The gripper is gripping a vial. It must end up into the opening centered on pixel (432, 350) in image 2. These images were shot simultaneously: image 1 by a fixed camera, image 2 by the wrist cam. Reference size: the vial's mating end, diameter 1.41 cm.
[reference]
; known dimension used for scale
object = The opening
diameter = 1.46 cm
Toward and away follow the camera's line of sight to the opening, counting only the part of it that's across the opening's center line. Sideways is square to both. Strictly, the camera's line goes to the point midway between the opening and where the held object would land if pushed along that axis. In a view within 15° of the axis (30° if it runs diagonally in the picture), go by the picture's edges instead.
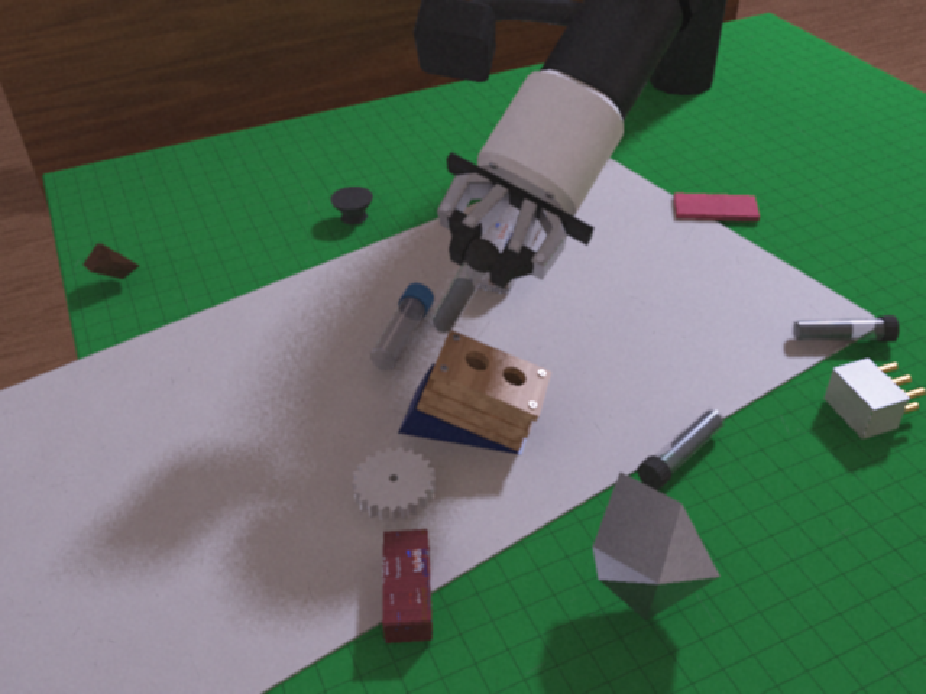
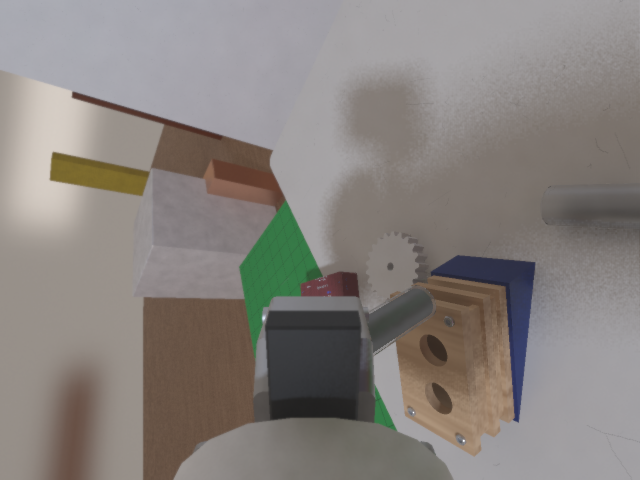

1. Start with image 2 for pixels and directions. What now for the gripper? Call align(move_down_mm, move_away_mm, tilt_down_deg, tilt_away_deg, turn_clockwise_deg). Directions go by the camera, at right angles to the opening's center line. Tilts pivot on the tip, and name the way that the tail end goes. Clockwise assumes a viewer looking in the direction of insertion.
align(19.1, 20.2, -4, -4, 0)
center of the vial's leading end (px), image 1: [440, 325]
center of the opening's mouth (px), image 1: [477, 360]
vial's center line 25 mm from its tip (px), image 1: [457, 297]
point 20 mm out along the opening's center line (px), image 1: [488, 337]
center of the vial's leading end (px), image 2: [422, 300]
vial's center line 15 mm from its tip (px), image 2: [397, 316]
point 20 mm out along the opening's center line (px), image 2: [402, 369]
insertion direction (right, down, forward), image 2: [0.81, -0.22, 0.55]
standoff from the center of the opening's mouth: 9.3 mm
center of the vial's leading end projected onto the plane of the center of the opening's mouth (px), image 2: [437, 293]
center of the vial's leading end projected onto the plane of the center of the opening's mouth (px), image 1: [436, 336]

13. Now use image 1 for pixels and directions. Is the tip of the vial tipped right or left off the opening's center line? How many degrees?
6° left

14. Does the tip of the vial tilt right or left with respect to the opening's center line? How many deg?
6° left
